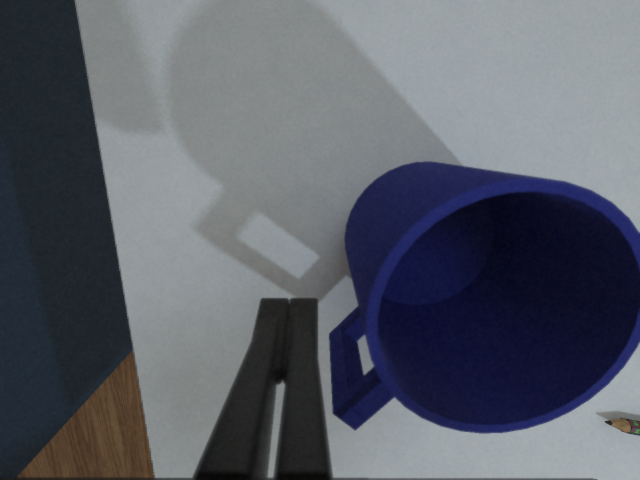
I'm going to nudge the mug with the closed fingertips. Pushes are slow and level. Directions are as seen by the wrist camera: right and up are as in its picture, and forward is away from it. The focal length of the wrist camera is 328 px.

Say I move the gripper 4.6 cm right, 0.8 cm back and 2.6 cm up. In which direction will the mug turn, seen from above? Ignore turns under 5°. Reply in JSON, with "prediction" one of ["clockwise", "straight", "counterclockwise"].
{"prediction": "clockwise"}

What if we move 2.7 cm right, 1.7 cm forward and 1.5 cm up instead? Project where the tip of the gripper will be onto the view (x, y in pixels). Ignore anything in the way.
[363, 257]

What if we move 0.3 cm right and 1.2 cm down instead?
[297, 340]

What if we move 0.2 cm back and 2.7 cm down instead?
[289, 388]

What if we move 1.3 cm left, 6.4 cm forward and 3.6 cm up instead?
[277, 213]

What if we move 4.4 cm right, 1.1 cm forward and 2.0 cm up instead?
[412, 243]
